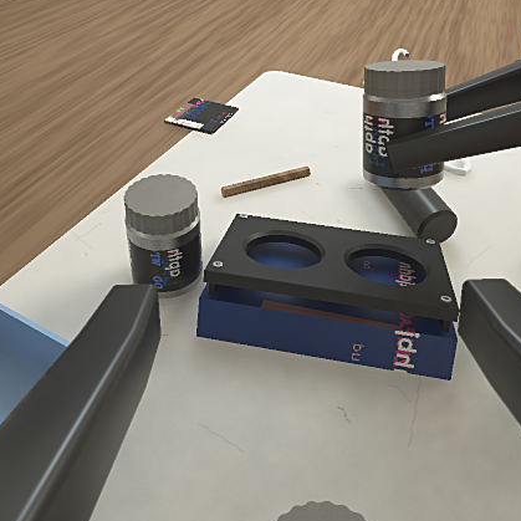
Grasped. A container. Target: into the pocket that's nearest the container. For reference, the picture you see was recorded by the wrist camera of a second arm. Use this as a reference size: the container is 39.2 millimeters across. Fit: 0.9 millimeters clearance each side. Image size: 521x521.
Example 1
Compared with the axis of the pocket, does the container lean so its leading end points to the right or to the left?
right

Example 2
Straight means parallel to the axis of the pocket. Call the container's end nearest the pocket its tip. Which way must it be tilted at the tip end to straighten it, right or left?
left

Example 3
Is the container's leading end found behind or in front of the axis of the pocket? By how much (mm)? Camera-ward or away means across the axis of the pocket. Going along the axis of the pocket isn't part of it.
behind, 2.2 mm

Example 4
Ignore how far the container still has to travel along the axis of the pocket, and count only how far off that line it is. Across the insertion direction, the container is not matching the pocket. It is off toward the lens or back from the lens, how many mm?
Back from the lens, 2.2 mm.
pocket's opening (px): x=386, y=262
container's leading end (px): x=402, y=178
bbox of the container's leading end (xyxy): [367, 167, 439, 190]
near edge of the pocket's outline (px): x=383, y=281
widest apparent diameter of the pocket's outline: 81 px
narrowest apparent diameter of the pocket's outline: 35 px
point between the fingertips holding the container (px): x=379, y=143
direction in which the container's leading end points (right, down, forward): [0.06, 0.95, 0.29]
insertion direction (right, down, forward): [-0.07, 0.95, 0.31]
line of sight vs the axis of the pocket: 64°
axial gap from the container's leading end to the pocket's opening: 46.7 mm
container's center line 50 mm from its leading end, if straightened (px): x=418, y=79
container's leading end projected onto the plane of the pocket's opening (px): x=389, y=261
